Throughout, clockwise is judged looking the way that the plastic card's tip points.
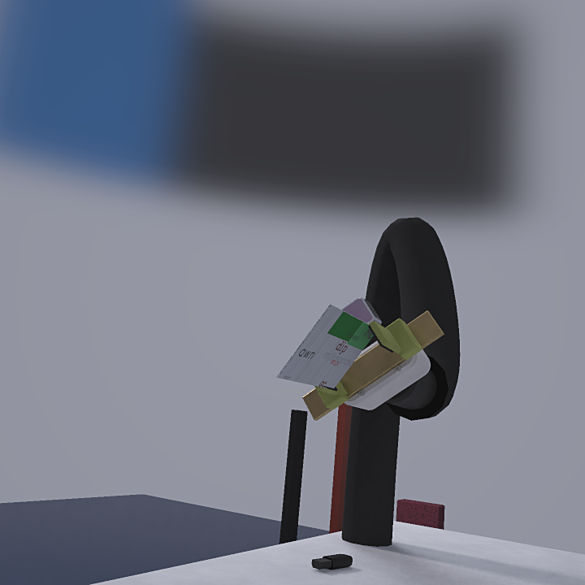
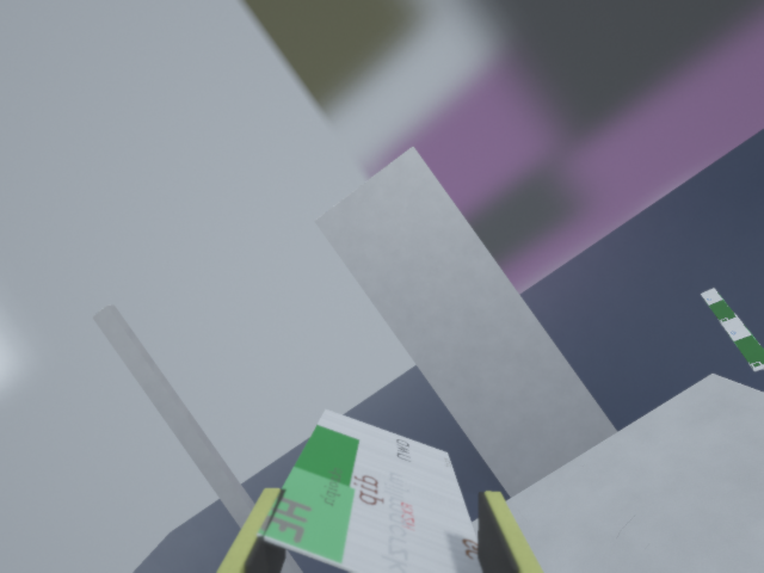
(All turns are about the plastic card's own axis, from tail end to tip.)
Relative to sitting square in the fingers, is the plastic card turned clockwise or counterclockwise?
Clockwise

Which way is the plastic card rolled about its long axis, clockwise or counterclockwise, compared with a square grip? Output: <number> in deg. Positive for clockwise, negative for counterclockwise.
19

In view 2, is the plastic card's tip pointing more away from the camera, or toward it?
Away
